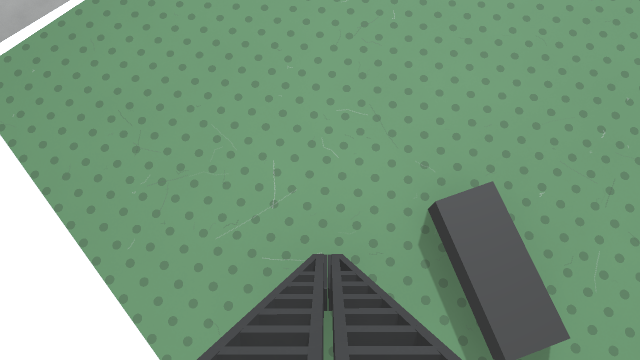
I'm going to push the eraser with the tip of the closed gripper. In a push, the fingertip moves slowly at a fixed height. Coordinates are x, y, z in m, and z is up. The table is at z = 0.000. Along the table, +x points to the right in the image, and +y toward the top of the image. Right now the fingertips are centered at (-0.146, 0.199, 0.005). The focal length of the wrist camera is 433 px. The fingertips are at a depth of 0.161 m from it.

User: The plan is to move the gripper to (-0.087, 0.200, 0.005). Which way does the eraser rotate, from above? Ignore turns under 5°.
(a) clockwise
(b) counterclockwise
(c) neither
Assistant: a

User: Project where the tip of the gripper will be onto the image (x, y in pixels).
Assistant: (486, 260)

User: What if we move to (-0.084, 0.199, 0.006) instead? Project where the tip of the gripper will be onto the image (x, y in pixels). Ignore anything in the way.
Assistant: (495, 263)

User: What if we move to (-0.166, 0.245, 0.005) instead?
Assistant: (279, 149)
